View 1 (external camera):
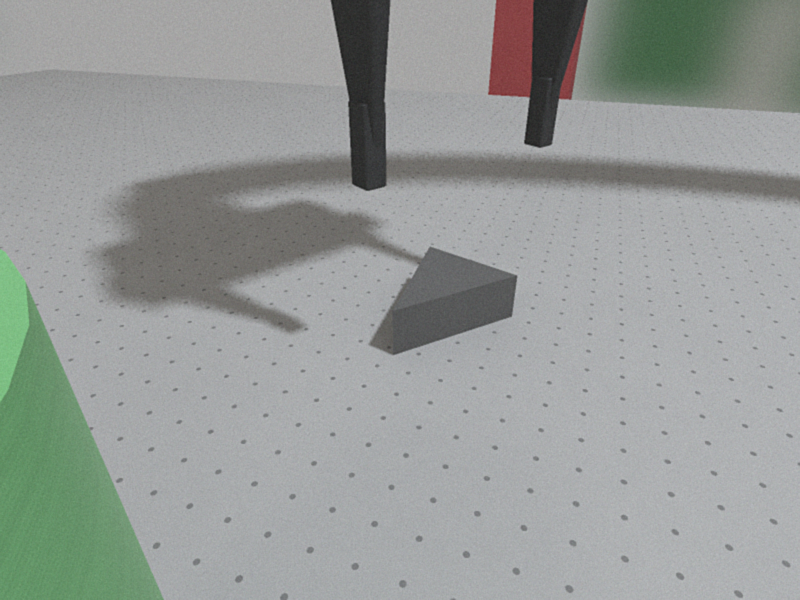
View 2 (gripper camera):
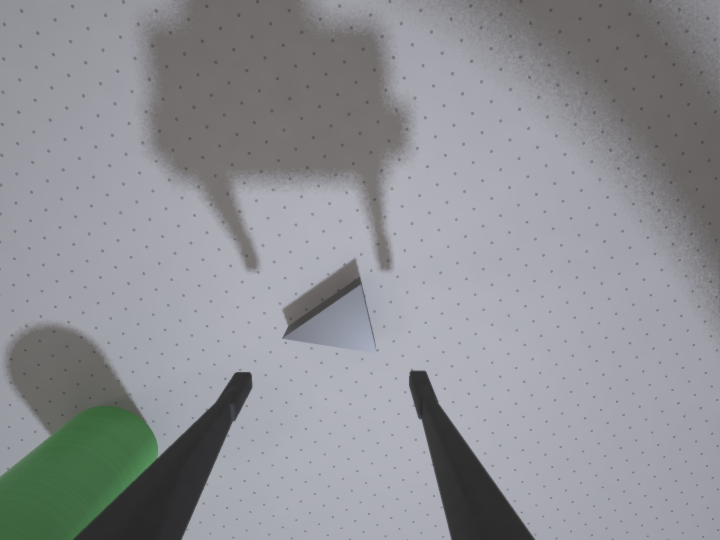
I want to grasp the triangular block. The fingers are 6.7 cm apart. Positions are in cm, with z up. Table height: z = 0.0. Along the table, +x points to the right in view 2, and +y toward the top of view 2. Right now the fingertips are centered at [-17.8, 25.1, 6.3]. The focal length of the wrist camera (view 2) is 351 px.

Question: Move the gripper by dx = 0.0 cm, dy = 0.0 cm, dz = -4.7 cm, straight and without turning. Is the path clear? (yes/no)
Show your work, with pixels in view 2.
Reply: Path of the gripper's tip: [331, 379] to [336, 335]
Height above the table: 6.3 cm to 1.6 cm
Nothing is in the way.
Answer: yes
